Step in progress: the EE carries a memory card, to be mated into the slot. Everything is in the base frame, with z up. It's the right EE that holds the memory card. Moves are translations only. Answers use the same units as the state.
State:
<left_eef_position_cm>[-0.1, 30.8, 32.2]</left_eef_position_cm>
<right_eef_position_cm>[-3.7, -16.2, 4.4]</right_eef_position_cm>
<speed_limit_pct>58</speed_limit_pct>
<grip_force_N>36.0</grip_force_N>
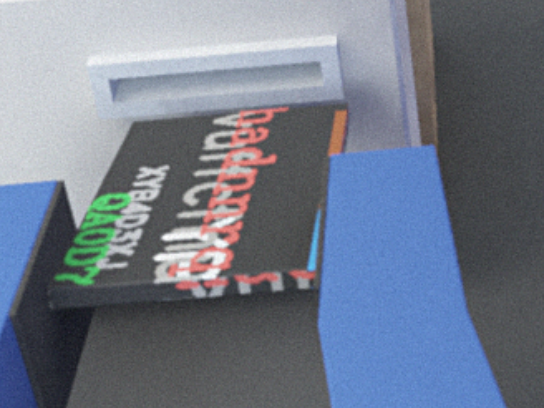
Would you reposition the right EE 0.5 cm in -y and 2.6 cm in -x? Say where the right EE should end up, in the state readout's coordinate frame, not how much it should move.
[-6.3, -16.7, 4.4]
